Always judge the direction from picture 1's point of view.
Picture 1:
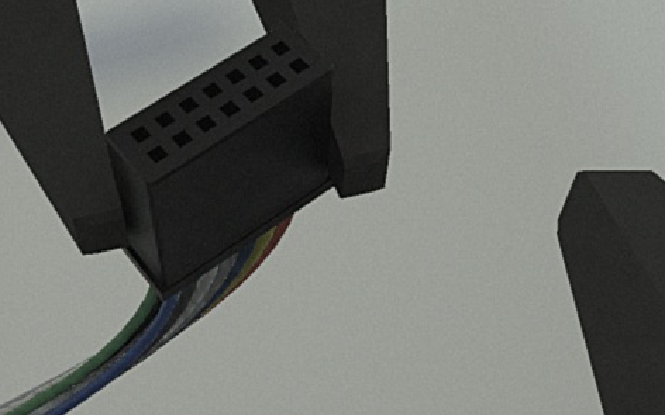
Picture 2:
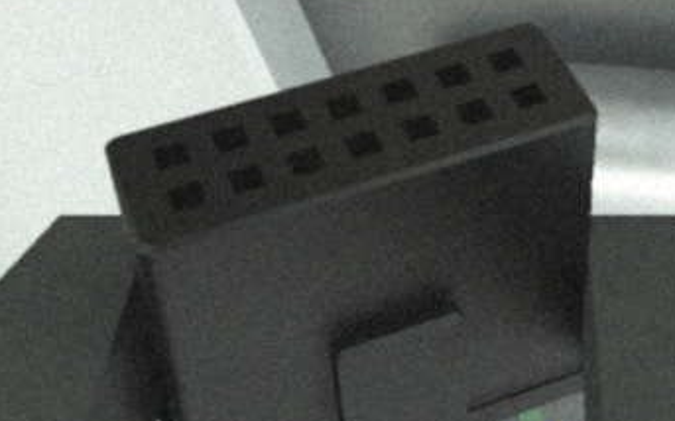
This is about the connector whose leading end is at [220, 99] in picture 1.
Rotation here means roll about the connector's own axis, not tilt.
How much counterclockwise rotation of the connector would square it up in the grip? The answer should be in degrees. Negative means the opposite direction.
-23

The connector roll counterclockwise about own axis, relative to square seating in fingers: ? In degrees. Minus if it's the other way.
23
